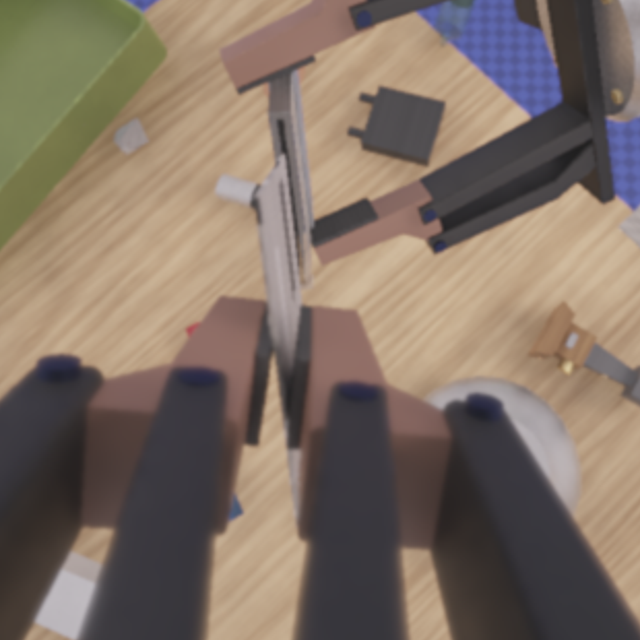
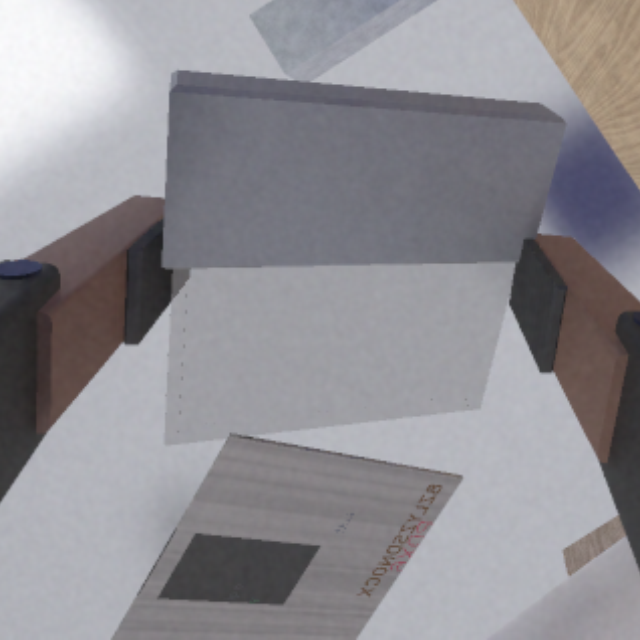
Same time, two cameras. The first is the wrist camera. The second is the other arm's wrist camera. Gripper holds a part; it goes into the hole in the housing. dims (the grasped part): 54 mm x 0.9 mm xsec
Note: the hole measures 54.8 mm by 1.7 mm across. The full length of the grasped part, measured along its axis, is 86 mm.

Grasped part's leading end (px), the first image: (294, 251)
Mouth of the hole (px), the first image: (292, 209)
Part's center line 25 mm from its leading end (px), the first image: (291, 273)
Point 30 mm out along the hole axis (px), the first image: (292, 269)
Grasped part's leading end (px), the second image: (358, 457)
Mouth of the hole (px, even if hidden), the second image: (333, 415)
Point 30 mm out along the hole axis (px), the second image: (315, 529)
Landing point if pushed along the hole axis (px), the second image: (367, 410)
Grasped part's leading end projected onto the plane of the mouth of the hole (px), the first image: (294, 228)
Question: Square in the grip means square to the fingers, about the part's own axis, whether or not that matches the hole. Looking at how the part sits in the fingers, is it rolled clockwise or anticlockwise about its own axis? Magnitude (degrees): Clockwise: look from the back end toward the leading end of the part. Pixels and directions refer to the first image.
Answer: Anticlockwise, 13°
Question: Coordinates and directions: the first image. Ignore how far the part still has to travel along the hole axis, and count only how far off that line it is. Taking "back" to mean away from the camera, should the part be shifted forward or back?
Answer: forward
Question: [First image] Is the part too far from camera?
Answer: Yes
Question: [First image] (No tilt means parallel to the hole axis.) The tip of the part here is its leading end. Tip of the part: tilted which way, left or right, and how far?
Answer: 2° to the right
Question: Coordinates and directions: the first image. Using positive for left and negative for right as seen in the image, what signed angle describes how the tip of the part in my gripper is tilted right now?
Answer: -2°
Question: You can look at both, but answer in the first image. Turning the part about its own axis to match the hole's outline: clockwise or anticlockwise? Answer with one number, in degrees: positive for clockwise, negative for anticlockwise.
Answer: 0
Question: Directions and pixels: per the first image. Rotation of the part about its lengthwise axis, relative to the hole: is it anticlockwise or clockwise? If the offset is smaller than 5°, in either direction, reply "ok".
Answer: ok
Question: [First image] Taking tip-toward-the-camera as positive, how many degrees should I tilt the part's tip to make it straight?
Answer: 21 degrees
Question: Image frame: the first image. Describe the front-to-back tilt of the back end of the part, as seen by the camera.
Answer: Leaning toward the camera
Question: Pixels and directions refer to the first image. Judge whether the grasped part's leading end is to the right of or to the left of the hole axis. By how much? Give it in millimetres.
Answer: Right, 0.5 mm
